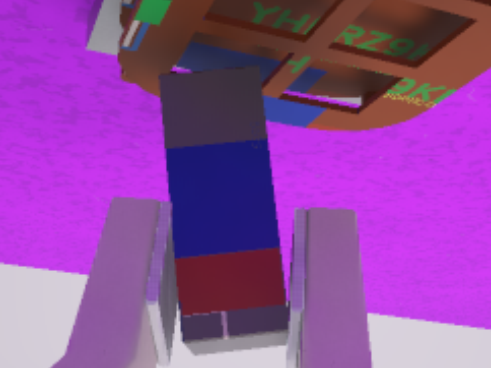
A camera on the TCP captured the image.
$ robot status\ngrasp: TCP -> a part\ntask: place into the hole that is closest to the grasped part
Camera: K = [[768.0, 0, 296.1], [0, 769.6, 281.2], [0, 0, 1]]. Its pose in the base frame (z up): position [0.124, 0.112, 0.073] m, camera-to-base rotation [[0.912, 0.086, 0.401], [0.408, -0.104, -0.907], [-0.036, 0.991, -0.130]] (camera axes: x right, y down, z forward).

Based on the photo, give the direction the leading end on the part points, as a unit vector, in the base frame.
[-0.11, -0.13, -0.99]
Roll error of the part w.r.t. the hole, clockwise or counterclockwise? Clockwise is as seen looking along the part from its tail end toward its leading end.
Counterclockwise
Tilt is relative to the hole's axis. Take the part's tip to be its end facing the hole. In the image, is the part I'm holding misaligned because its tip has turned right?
No
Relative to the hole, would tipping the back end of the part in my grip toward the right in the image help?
No
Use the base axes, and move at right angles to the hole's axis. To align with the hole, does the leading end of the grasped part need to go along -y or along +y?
+y
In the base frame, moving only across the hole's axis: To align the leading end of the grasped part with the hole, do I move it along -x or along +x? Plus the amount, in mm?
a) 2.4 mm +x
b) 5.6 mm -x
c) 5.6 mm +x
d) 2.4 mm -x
a
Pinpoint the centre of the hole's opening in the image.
(228, 65)
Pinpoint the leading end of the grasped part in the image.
(212, 91)
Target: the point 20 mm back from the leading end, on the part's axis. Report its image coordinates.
(223, 193)
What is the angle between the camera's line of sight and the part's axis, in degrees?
64
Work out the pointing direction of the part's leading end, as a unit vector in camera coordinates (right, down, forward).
[-0.12, -0.97, 0.20]
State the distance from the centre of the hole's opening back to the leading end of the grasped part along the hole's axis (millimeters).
4.9
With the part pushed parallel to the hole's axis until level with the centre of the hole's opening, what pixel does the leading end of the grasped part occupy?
(213, 67)
